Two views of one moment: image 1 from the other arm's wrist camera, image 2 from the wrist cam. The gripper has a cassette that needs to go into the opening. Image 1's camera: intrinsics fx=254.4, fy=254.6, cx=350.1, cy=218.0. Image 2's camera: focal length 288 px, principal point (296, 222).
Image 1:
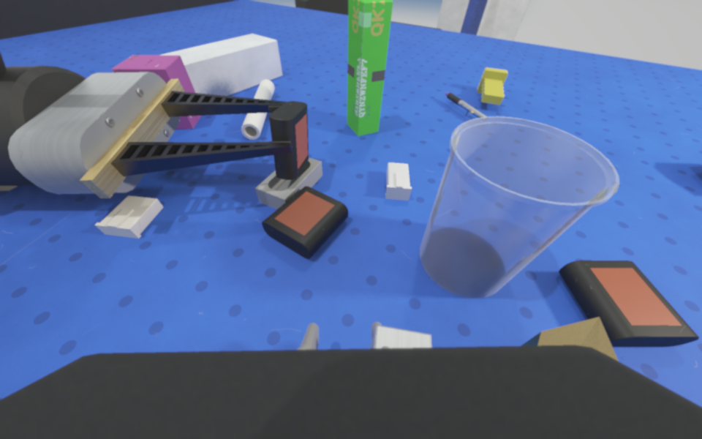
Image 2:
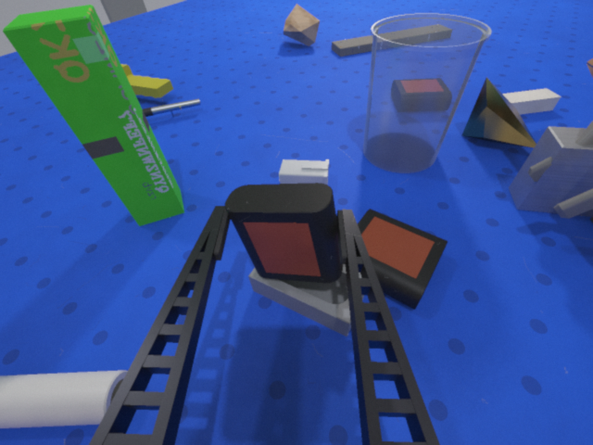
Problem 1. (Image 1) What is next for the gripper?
Tilt the cassette's rear end 5 deg to the left and 7 deg toward the viewer, pivoting on its lower end. Turn it 16 deg clockwise, as seen from its rear end. Shift the cassette 3.1 mm to the left and 3.4 mm toward the viewer. Then push it straight in.

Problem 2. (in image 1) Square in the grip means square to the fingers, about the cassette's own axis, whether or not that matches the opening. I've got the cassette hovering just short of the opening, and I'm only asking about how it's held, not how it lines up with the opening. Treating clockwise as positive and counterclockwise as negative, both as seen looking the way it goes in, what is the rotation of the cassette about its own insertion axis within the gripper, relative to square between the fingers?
11°

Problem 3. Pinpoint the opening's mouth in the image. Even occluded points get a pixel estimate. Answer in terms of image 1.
(290, 173)

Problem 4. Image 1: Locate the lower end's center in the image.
(293, 166)

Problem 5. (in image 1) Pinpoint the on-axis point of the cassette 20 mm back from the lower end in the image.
(291, 139)

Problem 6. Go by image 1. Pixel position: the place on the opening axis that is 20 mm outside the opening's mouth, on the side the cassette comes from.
(285, 149)

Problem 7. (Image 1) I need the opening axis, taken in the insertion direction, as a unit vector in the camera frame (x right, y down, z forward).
[-0.02, 0.67, 0.74]

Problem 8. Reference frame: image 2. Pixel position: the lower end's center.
(298, 266)

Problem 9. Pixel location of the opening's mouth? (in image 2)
(308, 275)

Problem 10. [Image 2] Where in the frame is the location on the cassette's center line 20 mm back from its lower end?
(288, 235)

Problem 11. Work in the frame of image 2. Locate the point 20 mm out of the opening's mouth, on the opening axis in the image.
(307, 247)

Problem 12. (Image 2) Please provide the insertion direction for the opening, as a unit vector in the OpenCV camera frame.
[0.06, 0.67, 0.74]

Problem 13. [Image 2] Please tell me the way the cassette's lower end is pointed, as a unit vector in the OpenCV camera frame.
[0.20, 0.70, 0.68]

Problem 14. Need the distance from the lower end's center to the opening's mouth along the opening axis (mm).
3.3

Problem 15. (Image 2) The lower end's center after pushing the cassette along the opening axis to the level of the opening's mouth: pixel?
(299, 270)

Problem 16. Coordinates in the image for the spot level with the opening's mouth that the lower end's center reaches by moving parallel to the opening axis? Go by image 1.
(293, 170)

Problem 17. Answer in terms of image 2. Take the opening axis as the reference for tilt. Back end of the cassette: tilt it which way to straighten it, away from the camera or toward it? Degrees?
Toward the camera, 4°

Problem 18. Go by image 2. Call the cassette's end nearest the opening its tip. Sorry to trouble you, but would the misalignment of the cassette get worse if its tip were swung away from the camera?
No
